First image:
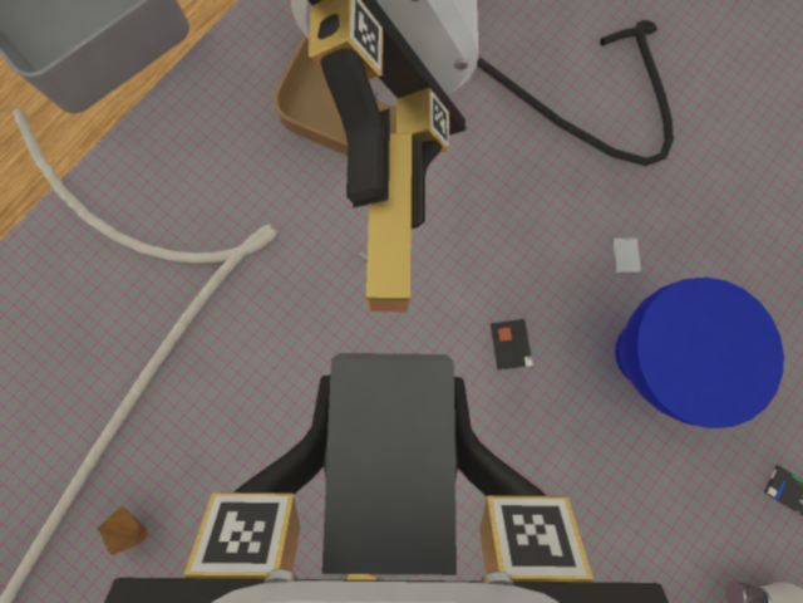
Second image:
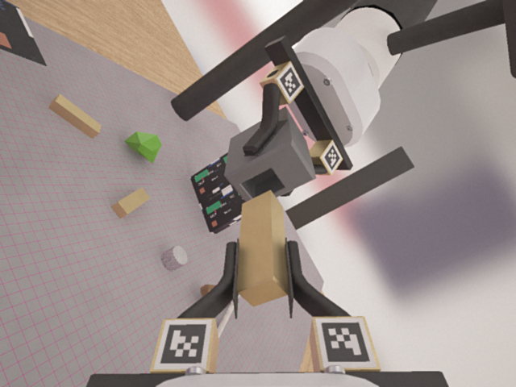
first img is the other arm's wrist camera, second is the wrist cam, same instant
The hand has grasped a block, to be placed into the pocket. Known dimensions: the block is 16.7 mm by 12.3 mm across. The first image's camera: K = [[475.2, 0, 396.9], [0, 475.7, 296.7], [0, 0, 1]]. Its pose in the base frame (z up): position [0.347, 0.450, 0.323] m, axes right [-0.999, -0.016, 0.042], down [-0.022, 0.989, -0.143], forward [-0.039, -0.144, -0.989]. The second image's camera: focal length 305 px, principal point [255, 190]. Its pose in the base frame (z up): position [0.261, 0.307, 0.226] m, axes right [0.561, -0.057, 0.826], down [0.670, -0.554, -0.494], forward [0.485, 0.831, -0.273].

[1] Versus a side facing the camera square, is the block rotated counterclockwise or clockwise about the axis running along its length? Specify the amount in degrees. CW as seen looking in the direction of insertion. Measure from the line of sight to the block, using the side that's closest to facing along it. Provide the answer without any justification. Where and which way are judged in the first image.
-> 1° clockwise
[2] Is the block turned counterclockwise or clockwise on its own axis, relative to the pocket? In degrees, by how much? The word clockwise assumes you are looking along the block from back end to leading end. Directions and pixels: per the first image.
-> 0°
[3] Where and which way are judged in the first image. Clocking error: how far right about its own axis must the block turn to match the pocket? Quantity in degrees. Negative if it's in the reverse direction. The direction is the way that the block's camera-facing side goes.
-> 0
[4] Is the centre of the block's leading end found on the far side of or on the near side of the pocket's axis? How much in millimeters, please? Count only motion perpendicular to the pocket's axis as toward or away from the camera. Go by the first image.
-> 0.0 mm
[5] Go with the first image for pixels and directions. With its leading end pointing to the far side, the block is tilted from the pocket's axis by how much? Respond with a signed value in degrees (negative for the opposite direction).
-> -1
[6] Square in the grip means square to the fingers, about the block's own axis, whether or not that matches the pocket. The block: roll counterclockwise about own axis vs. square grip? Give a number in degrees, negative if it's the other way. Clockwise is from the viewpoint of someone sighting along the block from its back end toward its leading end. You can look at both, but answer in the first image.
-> 31
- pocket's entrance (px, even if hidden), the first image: [385, 363]
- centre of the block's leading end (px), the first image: [388, 306]
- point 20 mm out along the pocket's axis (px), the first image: [386, 295]
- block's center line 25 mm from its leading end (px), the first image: [389, 227]
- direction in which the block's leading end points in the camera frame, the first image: [-0.01, 0.97, -0.23]
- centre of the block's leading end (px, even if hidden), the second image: [262, 204]
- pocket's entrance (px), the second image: [262, 186]
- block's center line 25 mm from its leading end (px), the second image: [262, 239]
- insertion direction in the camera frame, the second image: [0.01, -0.59, 0.81]
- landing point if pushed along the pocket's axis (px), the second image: [262, 185]
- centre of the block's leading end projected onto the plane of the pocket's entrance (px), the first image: [387, 363]
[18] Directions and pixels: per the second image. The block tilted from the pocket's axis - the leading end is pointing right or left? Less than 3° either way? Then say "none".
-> none
